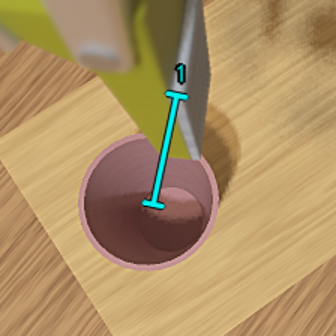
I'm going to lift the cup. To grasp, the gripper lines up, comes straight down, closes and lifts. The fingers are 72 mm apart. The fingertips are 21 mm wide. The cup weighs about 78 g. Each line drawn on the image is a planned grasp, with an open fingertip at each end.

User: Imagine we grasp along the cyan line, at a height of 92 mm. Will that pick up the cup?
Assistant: Yes
